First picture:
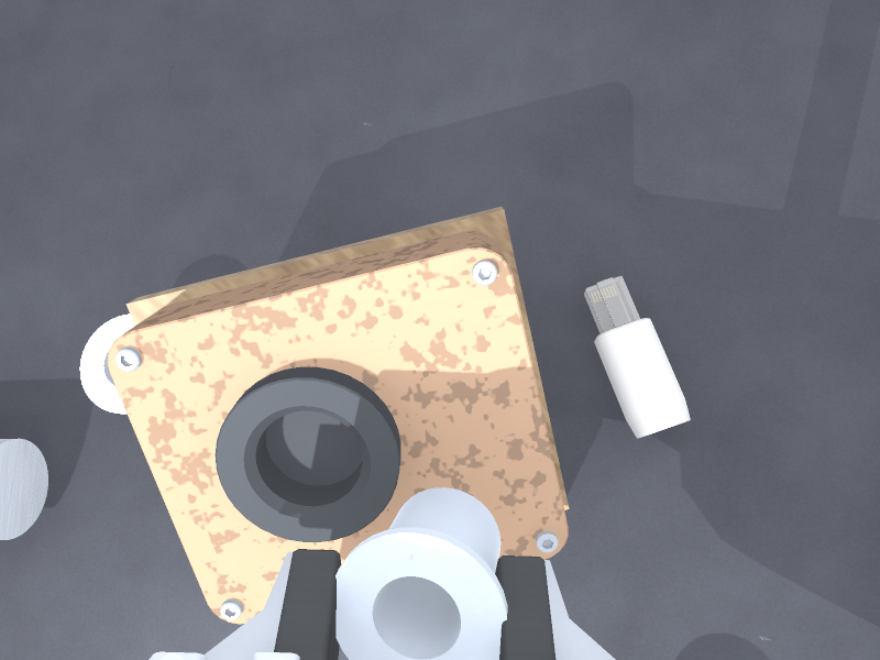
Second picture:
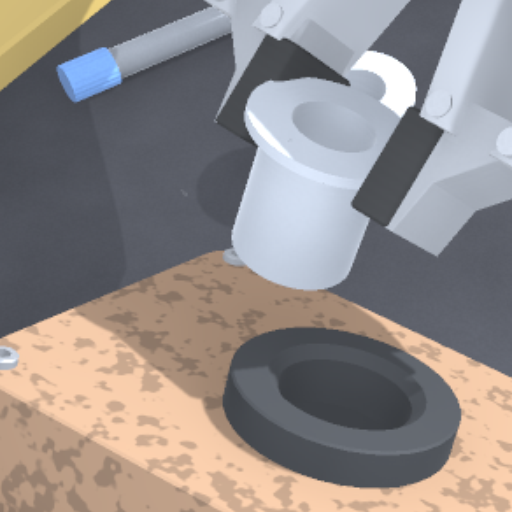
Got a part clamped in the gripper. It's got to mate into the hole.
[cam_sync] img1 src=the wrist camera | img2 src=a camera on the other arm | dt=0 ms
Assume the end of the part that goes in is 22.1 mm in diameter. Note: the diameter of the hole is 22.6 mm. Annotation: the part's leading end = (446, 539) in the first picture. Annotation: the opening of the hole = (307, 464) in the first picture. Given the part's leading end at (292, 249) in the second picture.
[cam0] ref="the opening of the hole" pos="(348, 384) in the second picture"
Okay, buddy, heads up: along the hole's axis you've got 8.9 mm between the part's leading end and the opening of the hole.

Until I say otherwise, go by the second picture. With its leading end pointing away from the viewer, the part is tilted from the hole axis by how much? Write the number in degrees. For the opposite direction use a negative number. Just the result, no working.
12.5
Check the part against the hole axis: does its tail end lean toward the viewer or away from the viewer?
toward
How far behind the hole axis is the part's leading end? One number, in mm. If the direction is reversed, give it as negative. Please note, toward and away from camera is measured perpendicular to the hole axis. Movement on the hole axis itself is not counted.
27.5
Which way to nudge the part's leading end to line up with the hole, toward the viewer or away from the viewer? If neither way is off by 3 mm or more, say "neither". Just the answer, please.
toward
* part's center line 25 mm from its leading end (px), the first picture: (418, 611)
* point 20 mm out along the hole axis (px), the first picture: (286, 518)
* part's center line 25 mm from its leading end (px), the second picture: (331, 135)
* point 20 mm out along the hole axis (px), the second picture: (378, 276)
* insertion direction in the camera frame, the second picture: [-0.27, 0.89, 0.38]
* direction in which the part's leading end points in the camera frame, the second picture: [-0.33, 0.76, 0.56]
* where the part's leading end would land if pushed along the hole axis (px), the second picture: (281, 292)
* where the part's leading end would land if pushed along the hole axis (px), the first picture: (445, 514)
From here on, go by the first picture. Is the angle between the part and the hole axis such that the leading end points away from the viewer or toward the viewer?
away
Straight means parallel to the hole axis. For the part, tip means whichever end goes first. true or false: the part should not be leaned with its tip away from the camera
true
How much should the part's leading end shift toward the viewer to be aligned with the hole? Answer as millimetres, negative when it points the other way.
7.1
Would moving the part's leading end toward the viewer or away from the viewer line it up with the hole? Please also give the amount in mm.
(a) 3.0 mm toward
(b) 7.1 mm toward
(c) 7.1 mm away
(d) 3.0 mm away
b
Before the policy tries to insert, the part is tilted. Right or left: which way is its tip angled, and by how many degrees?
Right, 12.4 degrees
